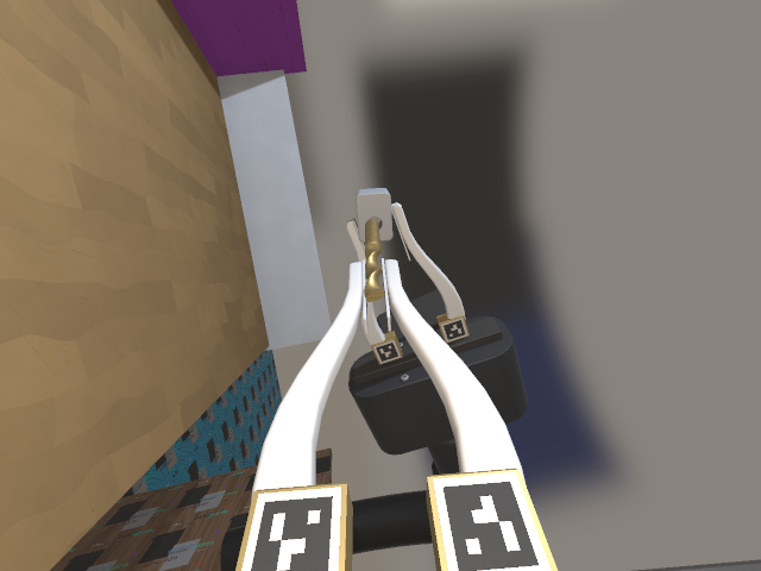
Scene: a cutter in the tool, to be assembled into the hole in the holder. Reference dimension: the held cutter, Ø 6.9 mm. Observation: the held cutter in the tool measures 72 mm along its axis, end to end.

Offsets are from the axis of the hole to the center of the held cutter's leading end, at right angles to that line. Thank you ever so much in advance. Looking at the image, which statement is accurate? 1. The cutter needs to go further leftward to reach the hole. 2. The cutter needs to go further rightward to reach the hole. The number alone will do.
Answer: 2

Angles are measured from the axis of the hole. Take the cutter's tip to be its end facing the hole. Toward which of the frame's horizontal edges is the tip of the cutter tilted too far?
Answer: Toward the top edge

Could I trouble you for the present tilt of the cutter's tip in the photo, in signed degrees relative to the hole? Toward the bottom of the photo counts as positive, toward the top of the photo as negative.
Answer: -7°

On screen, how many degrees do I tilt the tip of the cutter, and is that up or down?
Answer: 7°, down
